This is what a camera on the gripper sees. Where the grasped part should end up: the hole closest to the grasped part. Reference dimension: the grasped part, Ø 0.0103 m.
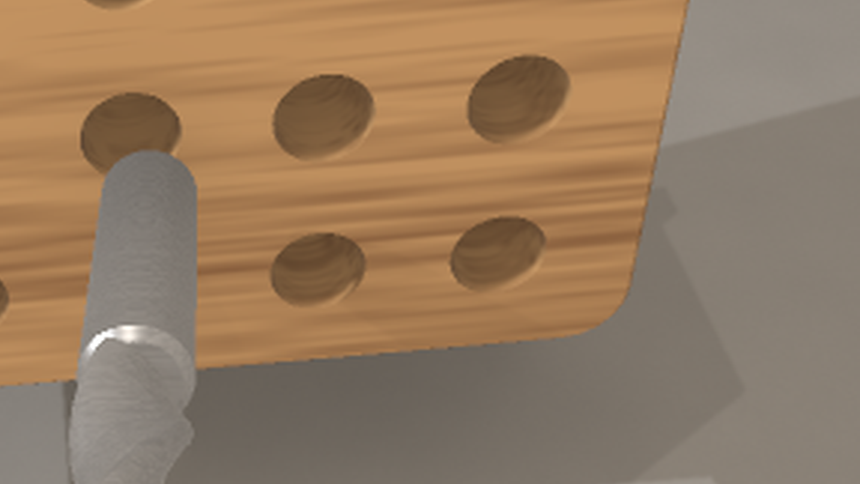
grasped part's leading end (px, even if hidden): (149, 192)
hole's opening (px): (131, 137)
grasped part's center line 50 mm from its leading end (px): (132, 426)
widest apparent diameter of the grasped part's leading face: 76 px
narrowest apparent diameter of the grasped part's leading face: 71 px
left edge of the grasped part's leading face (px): (112, 196)
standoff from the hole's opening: 0.38 cm
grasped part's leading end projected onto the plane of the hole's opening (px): (146, 171)

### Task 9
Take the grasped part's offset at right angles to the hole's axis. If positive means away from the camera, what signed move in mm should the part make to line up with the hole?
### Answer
-4.7 mm

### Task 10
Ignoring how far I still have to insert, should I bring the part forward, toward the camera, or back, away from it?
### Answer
I should bring it forward.

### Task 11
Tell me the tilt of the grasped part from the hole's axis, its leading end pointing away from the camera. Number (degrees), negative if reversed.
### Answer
13.8

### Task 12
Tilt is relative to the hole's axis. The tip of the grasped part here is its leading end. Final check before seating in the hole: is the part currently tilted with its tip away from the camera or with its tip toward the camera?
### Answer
It is tilted with its tip 13.8° away from the camera.
